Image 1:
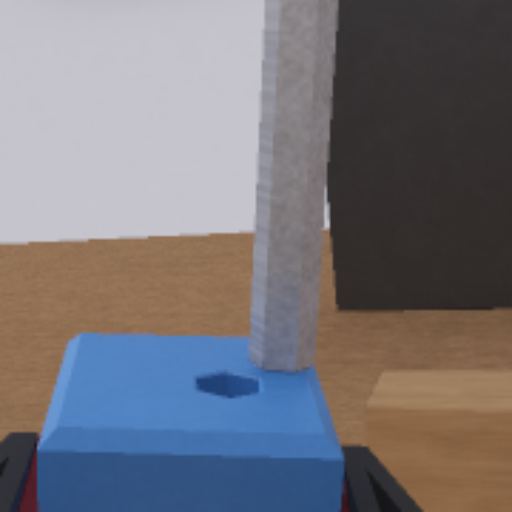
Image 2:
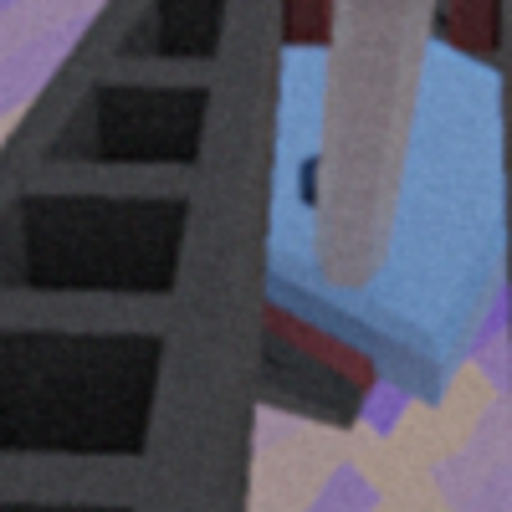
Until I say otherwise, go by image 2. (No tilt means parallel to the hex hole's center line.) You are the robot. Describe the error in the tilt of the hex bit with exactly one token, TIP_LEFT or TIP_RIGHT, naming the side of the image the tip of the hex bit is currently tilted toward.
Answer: TIP_LEFT
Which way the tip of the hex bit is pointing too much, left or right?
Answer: It points too much to the left.
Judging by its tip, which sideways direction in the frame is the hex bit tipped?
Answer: Left
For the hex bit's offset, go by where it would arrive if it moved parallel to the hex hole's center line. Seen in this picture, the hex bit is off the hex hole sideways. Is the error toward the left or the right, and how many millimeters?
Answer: Toward the right, 1.0 mm
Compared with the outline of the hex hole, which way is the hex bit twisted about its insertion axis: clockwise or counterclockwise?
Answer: It's twisted counterclockwise.
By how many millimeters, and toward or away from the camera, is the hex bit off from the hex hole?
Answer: 6.1 mm toward the camera.
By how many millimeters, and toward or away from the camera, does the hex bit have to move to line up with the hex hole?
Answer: 6.1 mm away from the camera.
